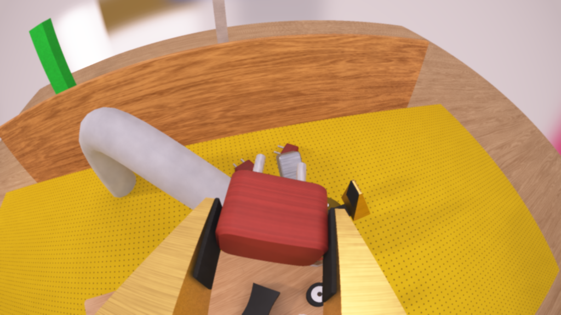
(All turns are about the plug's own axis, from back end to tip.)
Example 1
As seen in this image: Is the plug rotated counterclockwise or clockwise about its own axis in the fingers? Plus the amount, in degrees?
11° clockwise

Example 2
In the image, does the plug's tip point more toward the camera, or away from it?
away

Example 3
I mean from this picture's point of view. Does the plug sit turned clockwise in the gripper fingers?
yes
